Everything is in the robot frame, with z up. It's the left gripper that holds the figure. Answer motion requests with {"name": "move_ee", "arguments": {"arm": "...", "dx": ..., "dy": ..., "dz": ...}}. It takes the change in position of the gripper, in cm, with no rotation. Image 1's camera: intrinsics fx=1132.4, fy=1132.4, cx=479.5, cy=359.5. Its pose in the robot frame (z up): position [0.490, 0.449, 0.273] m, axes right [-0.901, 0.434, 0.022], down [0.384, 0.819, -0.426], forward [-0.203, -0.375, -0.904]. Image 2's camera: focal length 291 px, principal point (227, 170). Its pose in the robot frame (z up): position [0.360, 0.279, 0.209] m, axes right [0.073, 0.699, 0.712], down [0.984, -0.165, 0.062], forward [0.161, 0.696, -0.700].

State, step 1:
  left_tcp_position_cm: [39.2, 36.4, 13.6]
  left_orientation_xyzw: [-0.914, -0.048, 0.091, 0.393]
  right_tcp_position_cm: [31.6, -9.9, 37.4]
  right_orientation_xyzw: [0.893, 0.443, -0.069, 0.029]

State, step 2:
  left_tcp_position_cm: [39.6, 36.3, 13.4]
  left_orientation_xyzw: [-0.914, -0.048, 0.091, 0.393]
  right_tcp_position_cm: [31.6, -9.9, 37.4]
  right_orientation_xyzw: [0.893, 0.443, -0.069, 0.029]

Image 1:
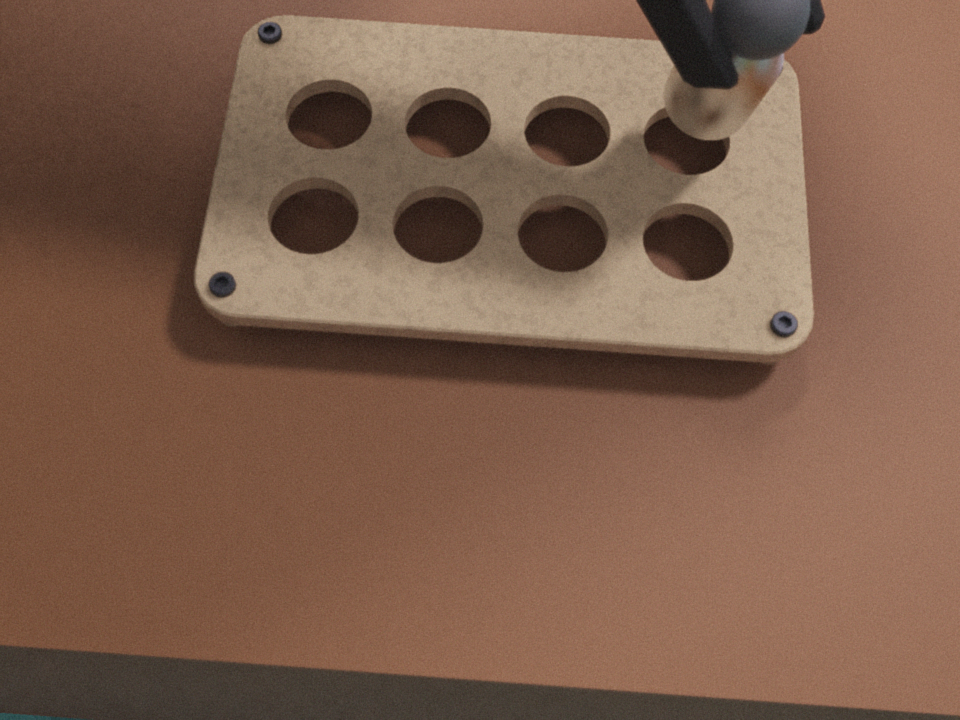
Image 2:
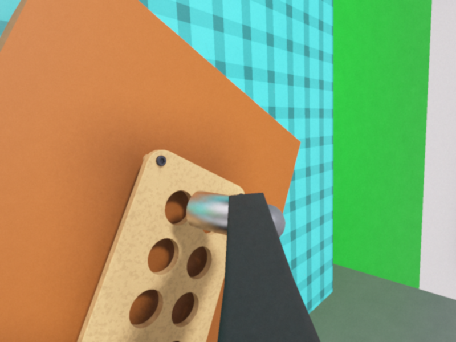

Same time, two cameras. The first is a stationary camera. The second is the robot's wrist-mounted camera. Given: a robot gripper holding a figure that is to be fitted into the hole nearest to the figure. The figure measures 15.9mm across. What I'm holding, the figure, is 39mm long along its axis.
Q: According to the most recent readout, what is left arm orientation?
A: [-0.914, -0.048, 0.091, 0.393]
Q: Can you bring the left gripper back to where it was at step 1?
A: {"name": "move_ee", "arguments": {"arm": "left", "dx": -0.4, "dy": 0.1, "dz": 0.2}}
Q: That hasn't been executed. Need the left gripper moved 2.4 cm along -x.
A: {"name": "move_ee", "arguments": {"arm": "left", "dx": -2.4, "dy": 0.0, "dz": 0.0}}
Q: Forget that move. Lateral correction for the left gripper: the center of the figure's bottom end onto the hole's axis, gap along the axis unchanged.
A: {"name": "move_ee", "arguments": {"arm": "left", "dx": 0.1, "dy": -0.1, "dz": 0.0}}
